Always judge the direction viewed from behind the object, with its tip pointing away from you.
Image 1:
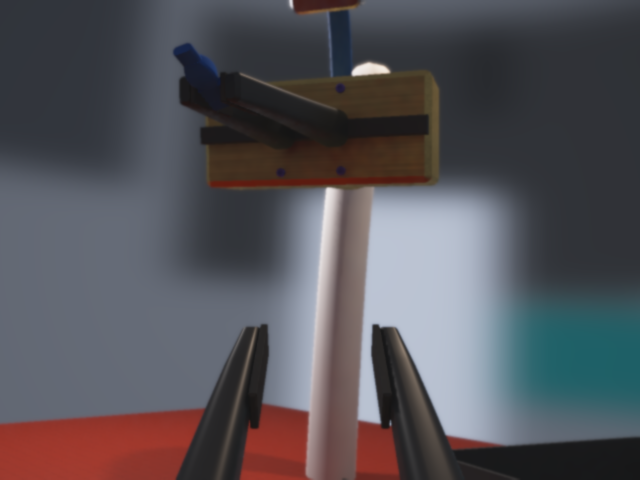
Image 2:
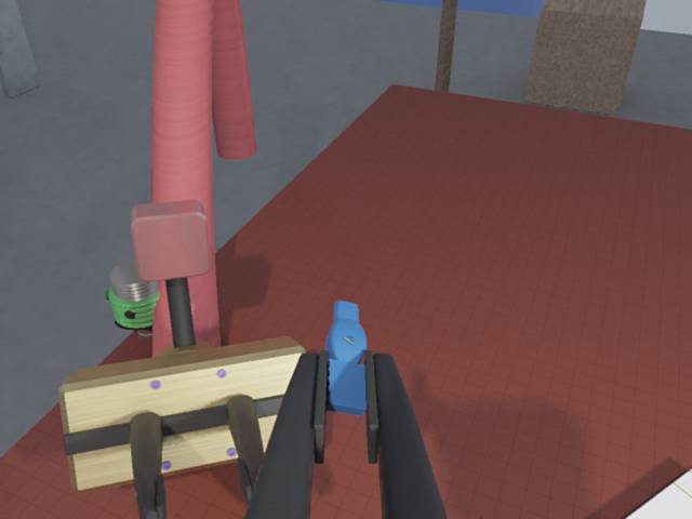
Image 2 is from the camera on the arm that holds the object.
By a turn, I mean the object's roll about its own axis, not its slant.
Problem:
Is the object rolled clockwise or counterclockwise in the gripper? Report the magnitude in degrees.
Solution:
clockwise, 17 degrees
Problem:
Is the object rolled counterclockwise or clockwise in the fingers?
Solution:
clockwise
